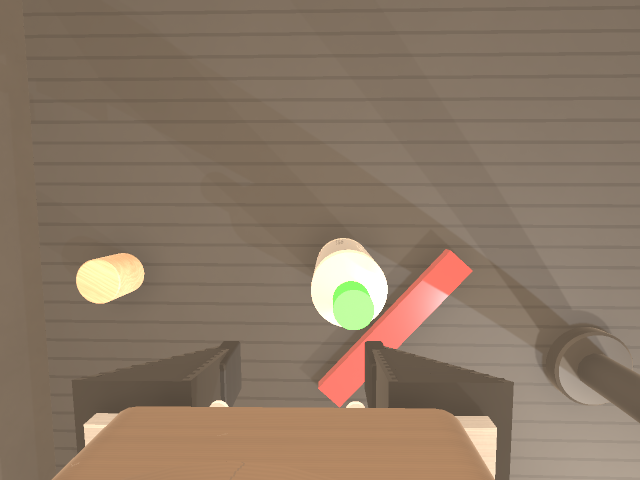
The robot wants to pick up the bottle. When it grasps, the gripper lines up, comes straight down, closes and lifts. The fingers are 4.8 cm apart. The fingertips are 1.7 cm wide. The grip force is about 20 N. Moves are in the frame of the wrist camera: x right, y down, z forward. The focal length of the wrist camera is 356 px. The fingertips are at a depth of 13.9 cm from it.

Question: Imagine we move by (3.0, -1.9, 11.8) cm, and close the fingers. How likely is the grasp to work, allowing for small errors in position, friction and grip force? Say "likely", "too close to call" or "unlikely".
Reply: too close to call
